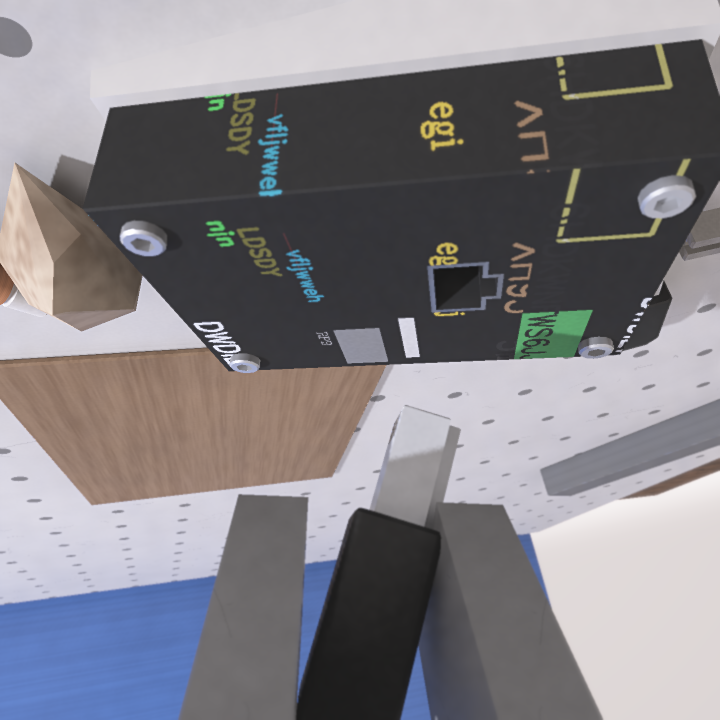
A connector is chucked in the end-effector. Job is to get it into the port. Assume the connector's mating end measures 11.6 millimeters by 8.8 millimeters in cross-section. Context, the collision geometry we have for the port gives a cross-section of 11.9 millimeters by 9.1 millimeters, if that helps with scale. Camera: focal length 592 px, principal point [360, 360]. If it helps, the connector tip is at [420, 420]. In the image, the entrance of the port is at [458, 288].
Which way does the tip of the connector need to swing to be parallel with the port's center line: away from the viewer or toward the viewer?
away
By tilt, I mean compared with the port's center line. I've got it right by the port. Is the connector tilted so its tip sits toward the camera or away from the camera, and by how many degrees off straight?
Tip toward the camera, 2.1°
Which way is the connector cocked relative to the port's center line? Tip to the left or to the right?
right
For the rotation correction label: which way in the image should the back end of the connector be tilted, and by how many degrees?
Right, 15.6°
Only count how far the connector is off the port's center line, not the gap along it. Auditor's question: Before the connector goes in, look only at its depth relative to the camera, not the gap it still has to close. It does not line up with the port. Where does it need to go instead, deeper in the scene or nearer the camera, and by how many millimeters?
Nearer the camera, 5.3 mm
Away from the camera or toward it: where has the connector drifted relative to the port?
Away from it
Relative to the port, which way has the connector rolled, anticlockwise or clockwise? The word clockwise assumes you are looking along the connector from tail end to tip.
clockwise
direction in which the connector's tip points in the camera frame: [0.28, -0.90, 0.33]
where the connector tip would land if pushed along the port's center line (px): [418, 308]
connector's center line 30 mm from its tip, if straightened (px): [425, 652]
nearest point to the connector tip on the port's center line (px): [464, 407]
